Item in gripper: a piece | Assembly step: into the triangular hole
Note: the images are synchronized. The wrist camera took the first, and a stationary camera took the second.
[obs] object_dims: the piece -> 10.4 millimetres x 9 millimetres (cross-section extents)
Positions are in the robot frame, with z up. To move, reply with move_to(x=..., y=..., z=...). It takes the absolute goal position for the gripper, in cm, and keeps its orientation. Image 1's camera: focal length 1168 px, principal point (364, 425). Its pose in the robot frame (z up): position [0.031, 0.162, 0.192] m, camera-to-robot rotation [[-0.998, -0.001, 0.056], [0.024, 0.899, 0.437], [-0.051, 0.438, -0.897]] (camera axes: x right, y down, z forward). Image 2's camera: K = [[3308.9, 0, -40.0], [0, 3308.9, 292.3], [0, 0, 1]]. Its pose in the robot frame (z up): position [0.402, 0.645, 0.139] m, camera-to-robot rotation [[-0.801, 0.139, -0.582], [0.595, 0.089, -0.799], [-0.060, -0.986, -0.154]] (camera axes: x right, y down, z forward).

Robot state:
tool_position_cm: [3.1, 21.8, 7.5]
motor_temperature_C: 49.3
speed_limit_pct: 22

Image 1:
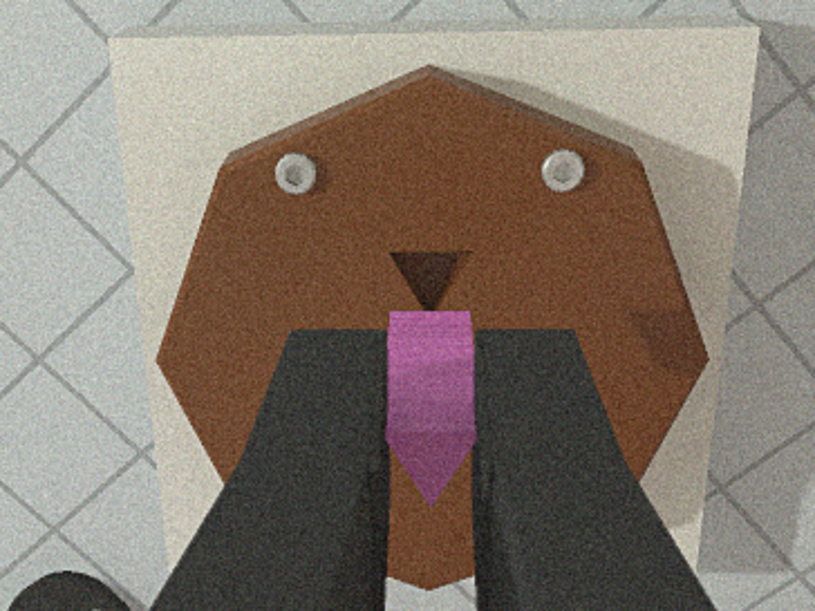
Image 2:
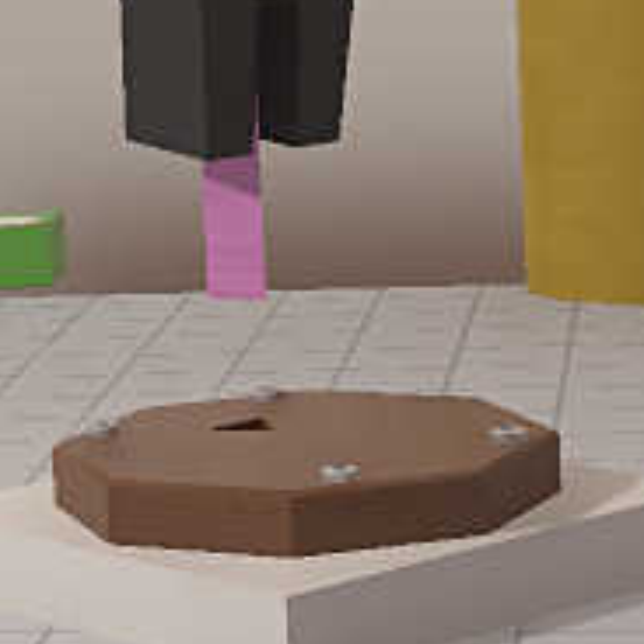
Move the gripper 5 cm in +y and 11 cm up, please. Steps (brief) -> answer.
Now at [3.1, 21.8, 7.5]
Move by [0.0, 5.0, 11.0]
x: 3.1 + 0.0 = 3.1
y: 21.8 + 5.0 = 26.8
z: 7.5 + 11.0 = 18.5
Answer: move_to(x=3.1, y=26.8, z=18.5)
